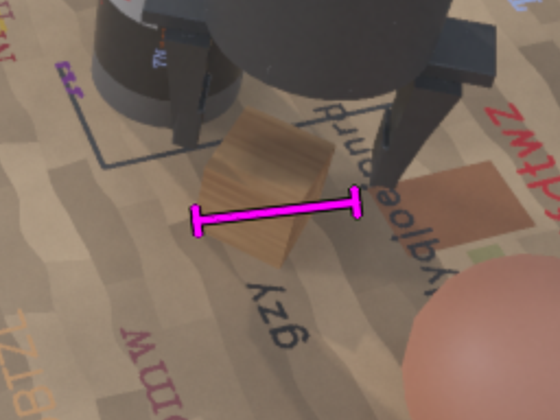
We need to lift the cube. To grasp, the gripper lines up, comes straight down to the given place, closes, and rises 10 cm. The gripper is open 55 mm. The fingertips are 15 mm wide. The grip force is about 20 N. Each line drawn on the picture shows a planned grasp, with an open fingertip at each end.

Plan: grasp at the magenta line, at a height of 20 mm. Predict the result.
It slips out as the fingers close.
